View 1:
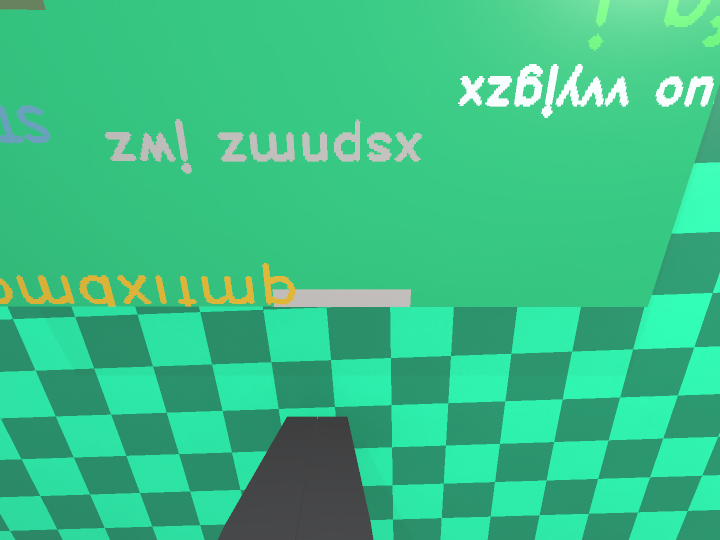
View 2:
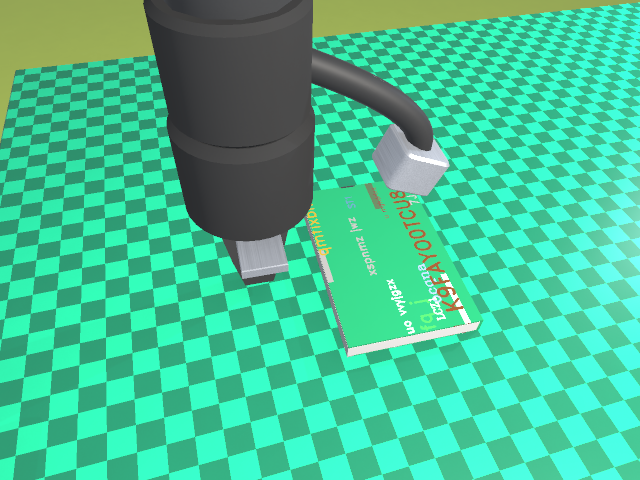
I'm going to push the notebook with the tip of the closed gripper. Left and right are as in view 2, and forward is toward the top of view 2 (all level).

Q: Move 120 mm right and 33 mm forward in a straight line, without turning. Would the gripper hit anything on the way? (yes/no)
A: yes
